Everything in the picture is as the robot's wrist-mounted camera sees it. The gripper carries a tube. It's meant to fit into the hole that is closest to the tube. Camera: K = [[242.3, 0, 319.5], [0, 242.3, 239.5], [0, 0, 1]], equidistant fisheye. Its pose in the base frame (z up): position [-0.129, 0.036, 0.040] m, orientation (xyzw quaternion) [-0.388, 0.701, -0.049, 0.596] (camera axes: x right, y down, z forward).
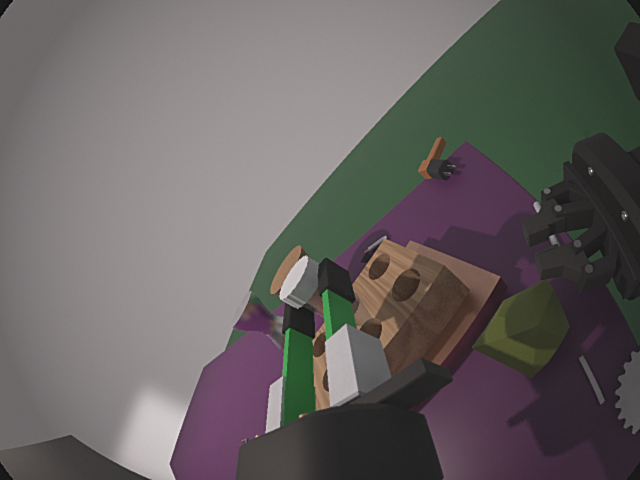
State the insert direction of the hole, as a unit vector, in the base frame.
[0.00, 0.00, -1.00]
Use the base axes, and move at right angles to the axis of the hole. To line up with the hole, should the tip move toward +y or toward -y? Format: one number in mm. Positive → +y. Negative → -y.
6.6
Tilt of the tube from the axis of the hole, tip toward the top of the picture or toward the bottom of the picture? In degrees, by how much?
down, 1°
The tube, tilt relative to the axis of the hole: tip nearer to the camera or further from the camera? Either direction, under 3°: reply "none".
none
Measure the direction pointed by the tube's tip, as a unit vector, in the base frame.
[-0.02, 0.00, -1.00]
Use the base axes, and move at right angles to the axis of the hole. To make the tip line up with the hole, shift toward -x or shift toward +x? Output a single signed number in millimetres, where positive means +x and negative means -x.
-7.2
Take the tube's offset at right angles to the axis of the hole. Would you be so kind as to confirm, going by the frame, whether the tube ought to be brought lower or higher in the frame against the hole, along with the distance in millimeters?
Lower, 9.6 mm
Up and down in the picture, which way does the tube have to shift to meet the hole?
Down
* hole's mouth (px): (368, 334)
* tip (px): (369, 321)
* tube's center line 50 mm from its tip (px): (320, 293)
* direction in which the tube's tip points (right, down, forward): [0.80, 0.54, 0.26]
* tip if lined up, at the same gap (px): (365, 332)
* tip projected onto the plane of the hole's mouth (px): (373, 323)
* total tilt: 1°
